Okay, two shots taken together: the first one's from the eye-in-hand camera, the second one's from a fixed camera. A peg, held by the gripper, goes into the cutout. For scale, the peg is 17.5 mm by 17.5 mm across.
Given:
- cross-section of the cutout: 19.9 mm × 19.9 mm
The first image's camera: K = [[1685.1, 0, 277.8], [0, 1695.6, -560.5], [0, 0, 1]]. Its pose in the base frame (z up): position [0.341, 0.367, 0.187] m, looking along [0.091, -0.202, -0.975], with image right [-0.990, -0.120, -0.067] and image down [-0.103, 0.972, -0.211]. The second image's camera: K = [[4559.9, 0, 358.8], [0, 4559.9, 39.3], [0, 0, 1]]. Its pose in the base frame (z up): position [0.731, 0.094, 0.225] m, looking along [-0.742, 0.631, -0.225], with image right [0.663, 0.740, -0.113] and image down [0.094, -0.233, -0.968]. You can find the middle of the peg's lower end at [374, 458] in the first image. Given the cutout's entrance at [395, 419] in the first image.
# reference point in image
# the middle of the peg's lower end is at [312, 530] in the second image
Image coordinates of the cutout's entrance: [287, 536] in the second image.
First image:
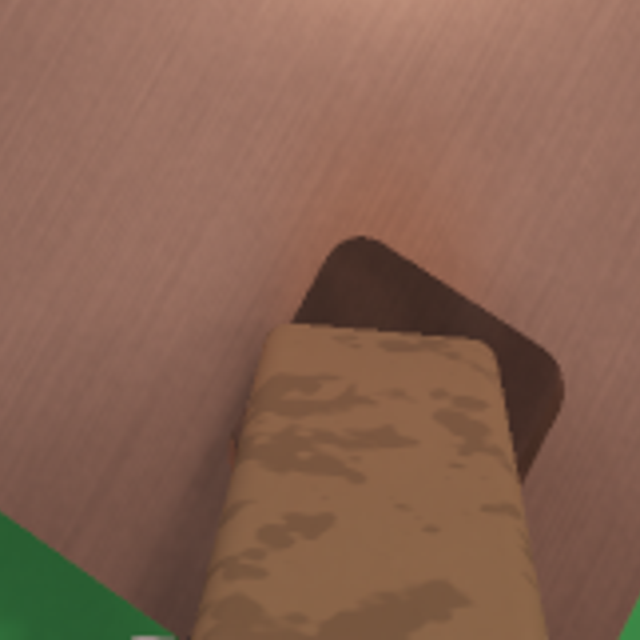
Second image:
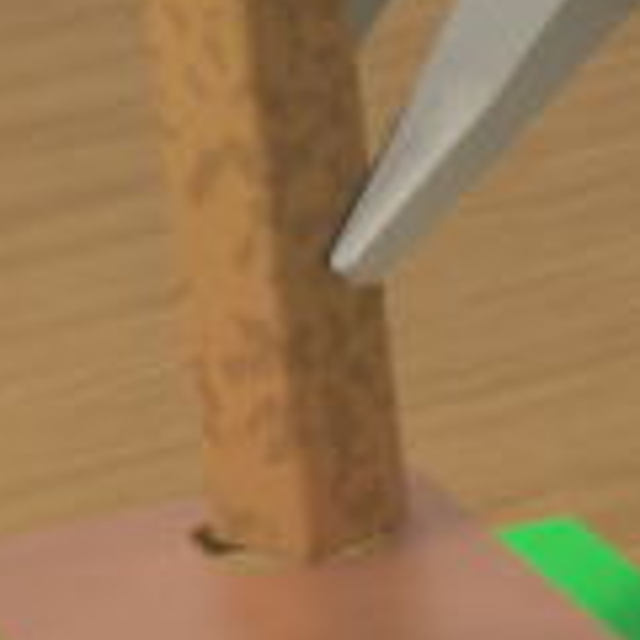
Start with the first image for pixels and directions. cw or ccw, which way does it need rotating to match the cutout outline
cw
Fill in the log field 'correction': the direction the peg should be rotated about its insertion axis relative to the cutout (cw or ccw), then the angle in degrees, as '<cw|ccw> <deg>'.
cw 27
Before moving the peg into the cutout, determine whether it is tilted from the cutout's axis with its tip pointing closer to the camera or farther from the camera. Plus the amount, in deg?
0°
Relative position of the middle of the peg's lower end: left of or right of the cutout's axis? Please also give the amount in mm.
1 mm left
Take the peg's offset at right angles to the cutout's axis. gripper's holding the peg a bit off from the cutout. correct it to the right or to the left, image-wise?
to the right
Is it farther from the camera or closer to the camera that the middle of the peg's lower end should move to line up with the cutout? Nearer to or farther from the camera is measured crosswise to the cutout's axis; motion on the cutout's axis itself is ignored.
Closer
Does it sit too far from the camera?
Yes.
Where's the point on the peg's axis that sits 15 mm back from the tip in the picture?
[372, 545]
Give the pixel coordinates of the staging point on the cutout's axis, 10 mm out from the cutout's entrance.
[395, 471]
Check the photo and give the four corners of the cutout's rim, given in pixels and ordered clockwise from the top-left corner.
[346, 219], [580, 371], [447, 630], [211, 467]
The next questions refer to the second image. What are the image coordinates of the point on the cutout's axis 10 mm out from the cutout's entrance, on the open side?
[277, 455]
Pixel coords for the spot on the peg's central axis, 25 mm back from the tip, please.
[287, 326]
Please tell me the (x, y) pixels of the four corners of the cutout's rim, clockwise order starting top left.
[182, 530], [342, 496], [395, 543], [230, 579]
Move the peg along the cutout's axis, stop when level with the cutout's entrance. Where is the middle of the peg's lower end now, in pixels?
[312, 531]
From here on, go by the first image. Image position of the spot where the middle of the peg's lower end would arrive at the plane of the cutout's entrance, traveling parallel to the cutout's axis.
[374, 457]
